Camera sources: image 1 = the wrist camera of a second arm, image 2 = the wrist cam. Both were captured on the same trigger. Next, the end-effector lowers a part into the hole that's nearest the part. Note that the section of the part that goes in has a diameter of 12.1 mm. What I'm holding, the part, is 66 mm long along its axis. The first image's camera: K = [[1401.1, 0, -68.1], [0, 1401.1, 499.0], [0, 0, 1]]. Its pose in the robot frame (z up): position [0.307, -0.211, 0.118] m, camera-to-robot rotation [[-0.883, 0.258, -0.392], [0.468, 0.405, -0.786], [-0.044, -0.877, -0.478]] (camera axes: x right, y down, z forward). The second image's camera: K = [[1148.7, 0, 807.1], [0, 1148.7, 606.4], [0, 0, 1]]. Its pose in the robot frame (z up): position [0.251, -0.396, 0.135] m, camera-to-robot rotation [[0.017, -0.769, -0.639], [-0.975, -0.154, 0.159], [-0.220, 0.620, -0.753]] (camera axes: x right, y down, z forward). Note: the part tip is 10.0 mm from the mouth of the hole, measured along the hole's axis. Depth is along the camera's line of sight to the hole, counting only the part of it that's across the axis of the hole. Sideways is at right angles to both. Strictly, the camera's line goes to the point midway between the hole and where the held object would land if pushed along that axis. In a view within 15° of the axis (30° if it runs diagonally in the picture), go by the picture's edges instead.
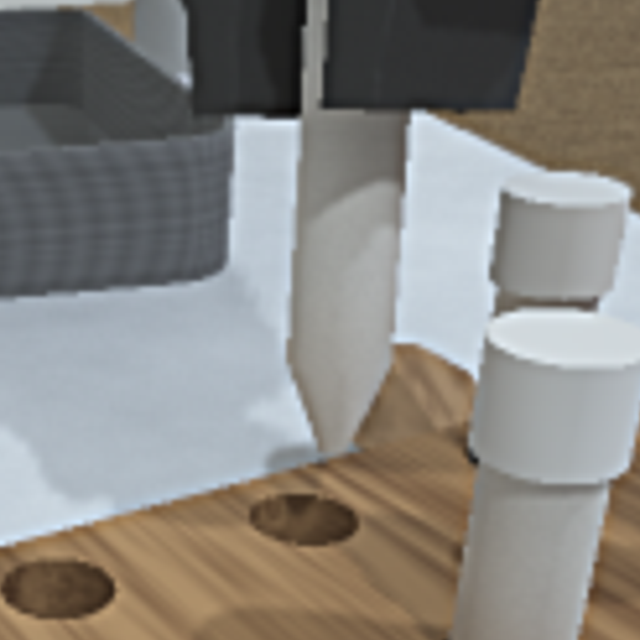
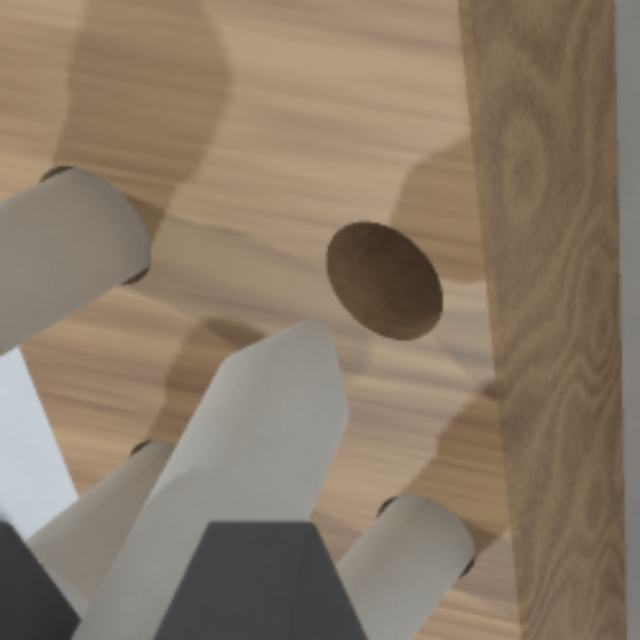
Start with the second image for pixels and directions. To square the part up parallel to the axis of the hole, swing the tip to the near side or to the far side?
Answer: near side
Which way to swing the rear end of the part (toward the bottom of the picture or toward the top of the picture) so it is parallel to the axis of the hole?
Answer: up
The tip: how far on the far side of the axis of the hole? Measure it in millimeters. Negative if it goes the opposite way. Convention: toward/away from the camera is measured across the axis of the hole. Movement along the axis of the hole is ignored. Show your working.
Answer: The second image: tip at (315, 331), hole at (384, 283)
The first image: tip at (332, 452), hole at (303, 518)
Let g be the gap along the axis, d the offset away from the second image's camera, and s the offset downward in the second image
s ≈ -0.6 mm
In the second image it looks 8.5 mm out along the axis: 0.64 g + 0.77 d = 8.5
In the first image it looks 8.3 mm out along the axis: 0.87 g - 0.08 d + 0.48 s = 8.3
Solving: g = 10.1 mm, d = 2.6 mm
=> 2.6
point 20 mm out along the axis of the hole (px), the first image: (317, 371)
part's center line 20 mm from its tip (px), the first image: (343, 285)
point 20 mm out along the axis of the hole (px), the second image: (279, 369)
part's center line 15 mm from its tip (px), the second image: (270, 427)
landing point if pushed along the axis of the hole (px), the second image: (365, 290)
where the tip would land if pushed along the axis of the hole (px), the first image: (324, 524)
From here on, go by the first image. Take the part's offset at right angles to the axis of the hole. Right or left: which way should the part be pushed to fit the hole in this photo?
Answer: It should be pushed to the left.
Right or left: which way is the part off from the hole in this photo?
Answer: It's off to the right.
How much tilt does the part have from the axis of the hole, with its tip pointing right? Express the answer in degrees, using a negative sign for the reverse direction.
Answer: 2
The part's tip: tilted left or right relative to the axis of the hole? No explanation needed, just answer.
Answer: right
